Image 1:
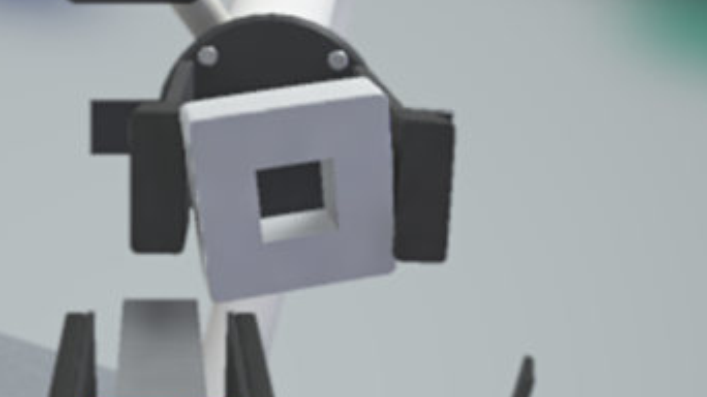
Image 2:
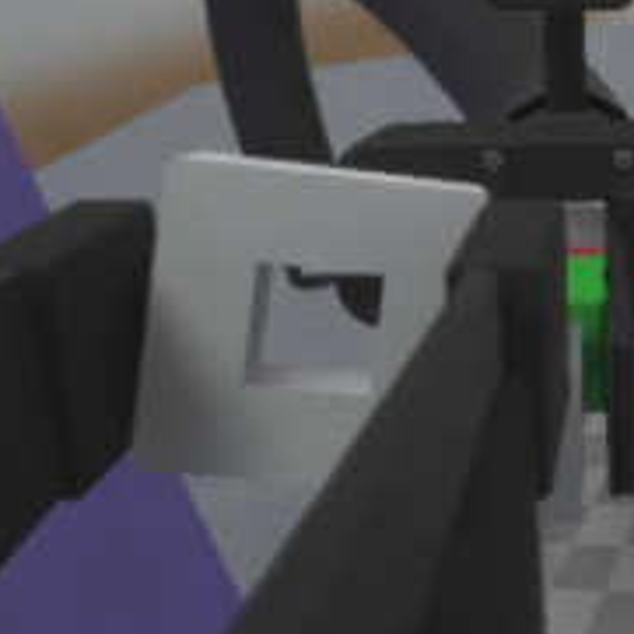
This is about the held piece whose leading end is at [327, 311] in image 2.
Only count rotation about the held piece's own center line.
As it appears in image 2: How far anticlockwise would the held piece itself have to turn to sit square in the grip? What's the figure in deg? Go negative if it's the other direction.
7.8
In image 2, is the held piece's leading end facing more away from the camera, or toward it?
Away
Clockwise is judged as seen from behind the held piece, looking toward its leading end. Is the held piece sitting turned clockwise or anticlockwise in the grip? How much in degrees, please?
Clockwise, 7.8°
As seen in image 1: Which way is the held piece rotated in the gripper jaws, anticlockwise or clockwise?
Anticlockwise
